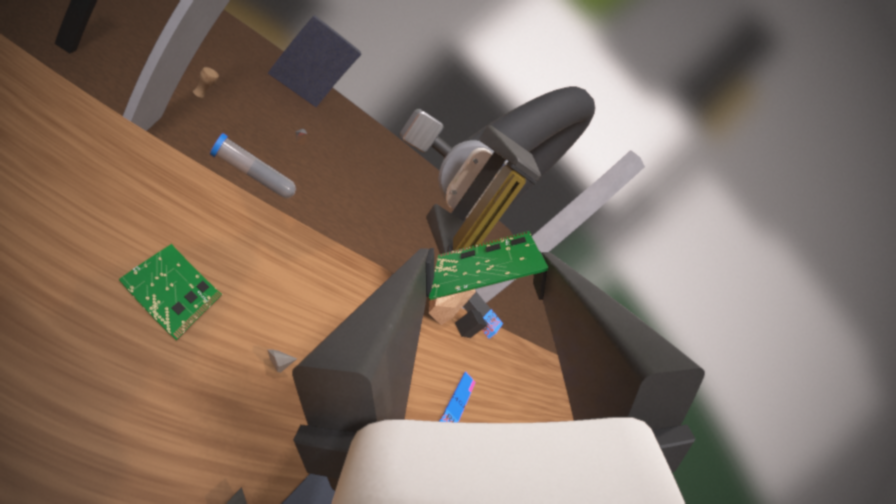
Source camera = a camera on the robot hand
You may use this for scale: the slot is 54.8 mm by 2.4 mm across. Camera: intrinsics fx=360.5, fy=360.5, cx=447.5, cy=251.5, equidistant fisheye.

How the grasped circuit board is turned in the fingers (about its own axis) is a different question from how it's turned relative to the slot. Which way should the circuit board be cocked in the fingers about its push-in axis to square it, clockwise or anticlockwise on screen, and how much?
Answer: clockwise, 17°
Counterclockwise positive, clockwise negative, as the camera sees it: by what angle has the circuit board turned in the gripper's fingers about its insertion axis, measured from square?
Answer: 17°
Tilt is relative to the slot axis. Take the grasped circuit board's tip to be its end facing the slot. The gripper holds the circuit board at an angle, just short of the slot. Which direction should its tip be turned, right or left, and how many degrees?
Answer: Left, 2 degrees
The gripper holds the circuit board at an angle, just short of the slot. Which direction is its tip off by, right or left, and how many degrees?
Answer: Right, 2 degrees
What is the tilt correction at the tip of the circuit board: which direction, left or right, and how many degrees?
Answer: Left, 2°
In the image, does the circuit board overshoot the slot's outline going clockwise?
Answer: Yes.
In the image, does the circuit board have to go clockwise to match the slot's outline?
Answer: No.
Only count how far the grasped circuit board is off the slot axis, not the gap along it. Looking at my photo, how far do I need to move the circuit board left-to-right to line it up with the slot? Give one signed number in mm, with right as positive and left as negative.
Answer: +7 mm
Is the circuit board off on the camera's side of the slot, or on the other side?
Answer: the other side
